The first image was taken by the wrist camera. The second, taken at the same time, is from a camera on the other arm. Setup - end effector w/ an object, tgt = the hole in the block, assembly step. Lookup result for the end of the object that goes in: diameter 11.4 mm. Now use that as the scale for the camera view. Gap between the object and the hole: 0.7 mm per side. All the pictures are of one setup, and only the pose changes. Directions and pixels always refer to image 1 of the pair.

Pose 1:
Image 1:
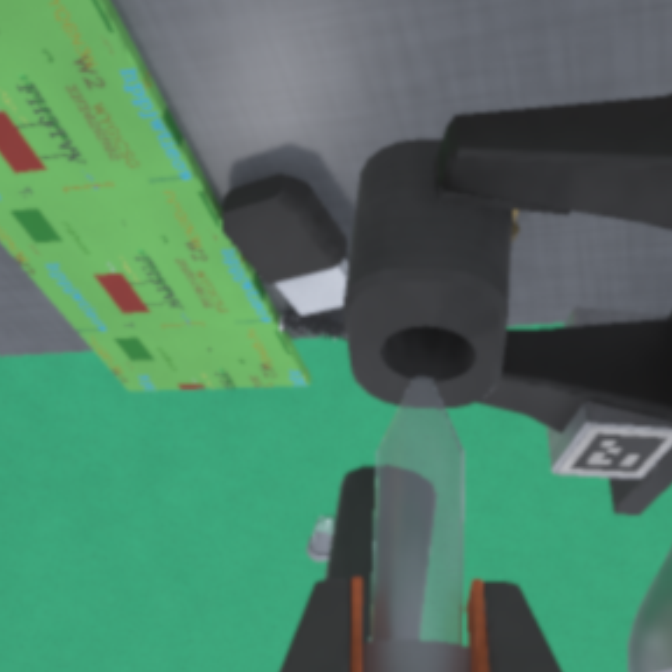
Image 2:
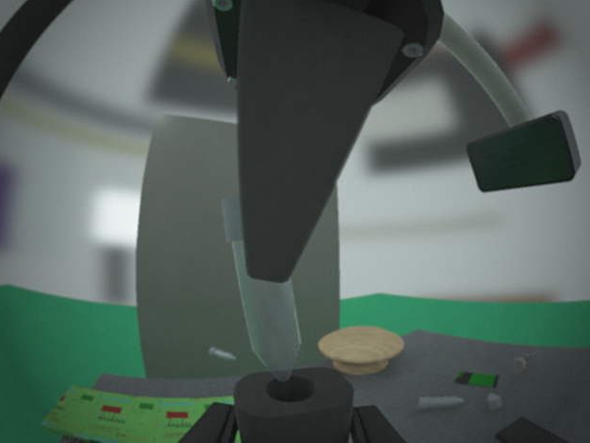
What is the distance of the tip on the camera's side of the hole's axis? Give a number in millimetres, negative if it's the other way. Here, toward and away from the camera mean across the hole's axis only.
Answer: -2
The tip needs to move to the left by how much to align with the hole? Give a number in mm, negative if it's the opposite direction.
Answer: 0
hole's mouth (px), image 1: (428, 355)
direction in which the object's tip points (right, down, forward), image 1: [0.04, -0.97, 0.24]

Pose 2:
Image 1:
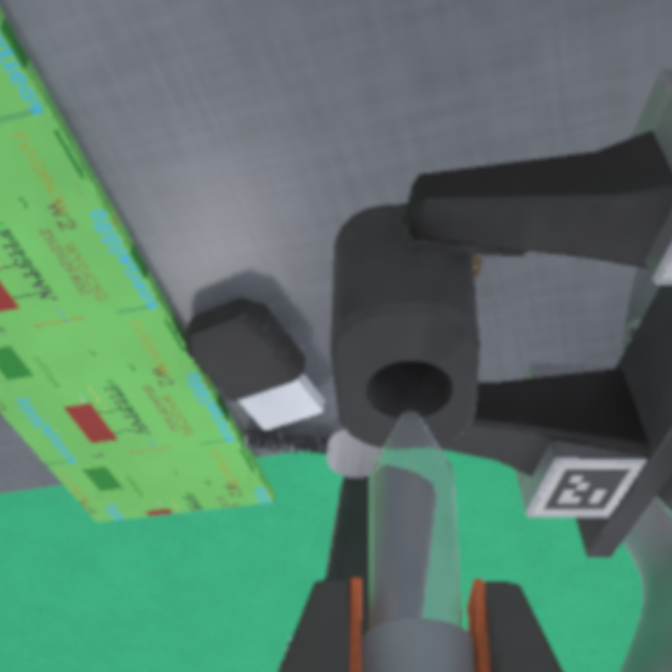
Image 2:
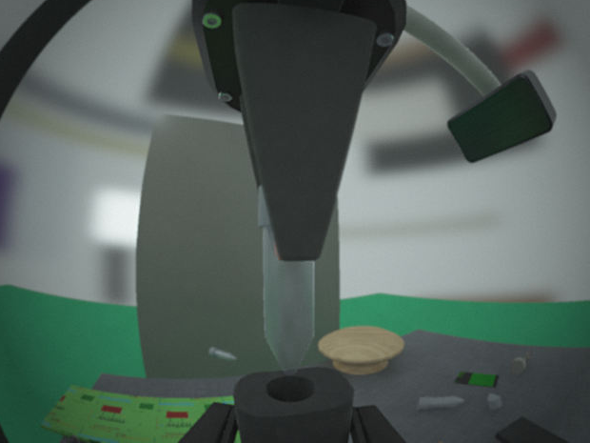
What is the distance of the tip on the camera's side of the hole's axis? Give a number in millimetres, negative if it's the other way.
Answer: 0
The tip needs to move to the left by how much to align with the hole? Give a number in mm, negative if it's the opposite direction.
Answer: 0
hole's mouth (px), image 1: (409, 391)
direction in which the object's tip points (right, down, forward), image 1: [0.01, -0.85, 0.53]

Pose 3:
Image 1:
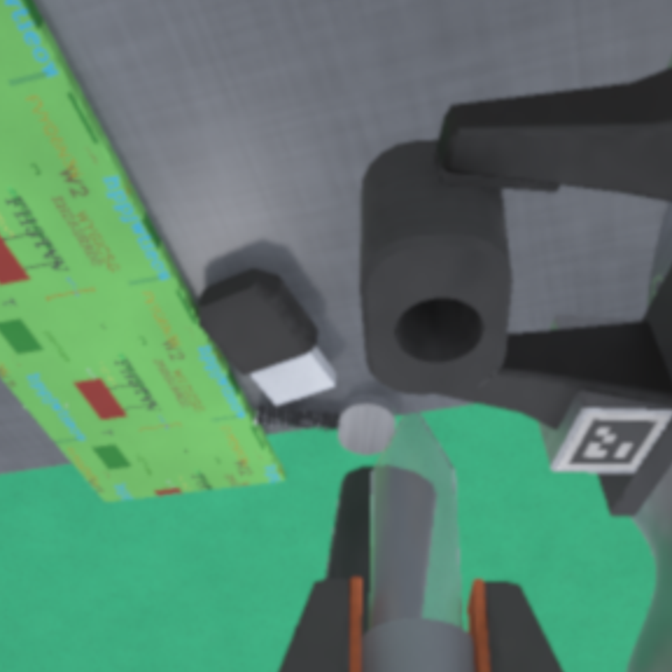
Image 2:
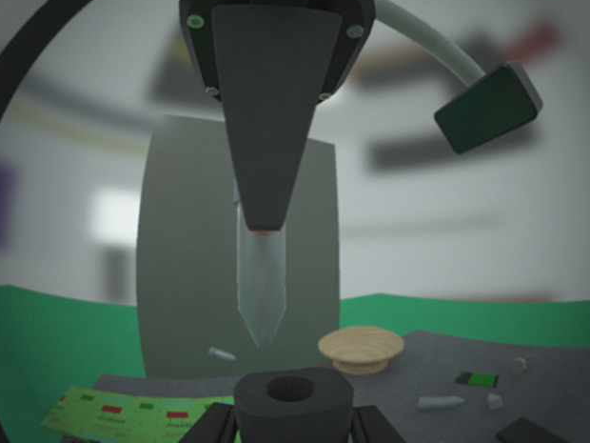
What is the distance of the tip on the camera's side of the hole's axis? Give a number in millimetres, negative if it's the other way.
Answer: -6
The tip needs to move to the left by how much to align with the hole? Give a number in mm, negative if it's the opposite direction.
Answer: -4
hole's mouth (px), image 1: (439, 331)
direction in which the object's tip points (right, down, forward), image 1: [0.02, -0.85, 0.53]
